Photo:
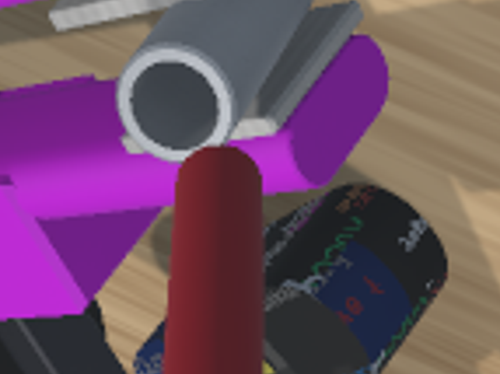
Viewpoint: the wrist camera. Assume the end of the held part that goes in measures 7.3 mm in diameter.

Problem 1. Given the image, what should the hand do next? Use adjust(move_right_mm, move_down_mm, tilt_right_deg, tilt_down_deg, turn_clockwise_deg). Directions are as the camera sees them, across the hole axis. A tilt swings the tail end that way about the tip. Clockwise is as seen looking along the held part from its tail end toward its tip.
adjust(-7.7, -0.5, -15, 1, 0)
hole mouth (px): (174, 106)
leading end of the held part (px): (219, 185)
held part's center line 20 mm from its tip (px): (215, 302)
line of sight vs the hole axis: 29 deg
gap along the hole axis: 12.9 mm
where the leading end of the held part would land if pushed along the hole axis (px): (257, 121)
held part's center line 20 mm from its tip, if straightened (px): (149, 301)
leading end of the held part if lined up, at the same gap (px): (131, 169)
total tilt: 15 deg
